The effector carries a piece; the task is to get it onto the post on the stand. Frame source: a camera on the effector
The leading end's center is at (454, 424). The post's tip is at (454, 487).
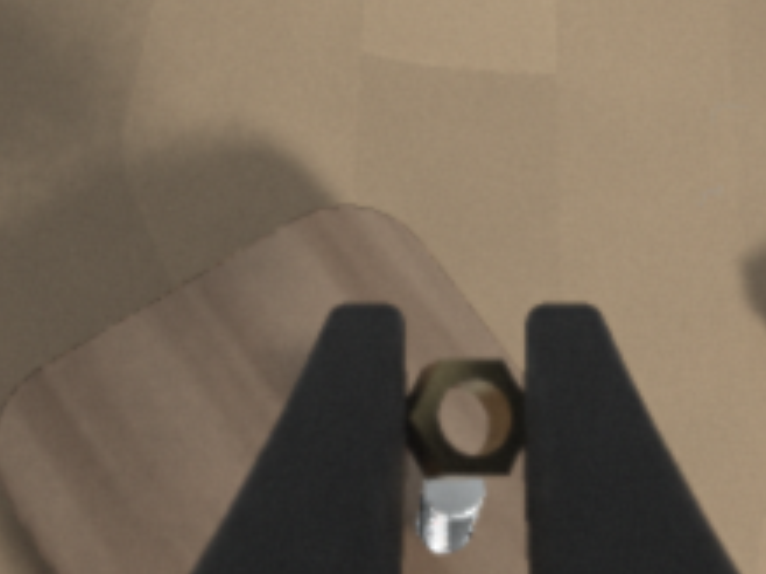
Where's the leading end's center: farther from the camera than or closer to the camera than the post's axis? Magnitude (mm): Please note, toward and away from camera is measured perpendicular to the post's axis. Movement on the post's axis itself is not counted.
0 mm

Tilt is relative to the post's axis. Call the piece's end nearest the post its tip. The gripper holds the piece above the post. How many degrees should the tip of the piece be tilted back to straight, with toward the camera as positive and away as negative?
+8.8°

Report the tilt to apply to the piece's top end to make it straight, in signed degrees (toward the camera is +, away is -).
-8.8°

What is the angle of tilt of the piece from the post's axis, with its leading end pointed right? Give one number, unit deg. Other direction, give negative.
-17.9

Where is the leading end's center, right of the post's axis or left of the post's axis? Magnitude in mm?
Left, 1 mm

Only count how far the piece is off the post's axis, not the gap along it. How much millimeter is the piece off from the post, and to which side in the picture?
1 mm to the left

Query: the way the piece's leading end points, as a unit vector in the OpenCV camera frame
[-0.34, 0.16, 0.92]

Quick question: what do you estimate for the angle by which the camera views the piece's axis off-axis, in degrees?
20.9°

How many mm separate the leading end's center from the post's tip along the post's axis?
16 mm

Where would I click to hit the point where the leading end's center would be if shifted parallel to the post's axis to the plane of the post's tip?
(441, 480)
